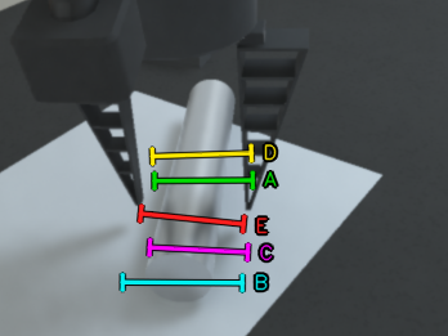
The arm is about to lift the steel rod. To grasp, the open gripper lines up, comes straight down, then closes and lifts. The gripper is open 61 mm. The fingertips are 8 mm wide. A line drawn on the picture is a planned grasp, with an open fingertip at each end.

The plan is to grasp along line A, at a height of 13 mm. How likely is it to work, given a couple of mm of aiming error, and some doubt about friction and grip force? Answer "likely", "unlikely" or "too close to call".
likely
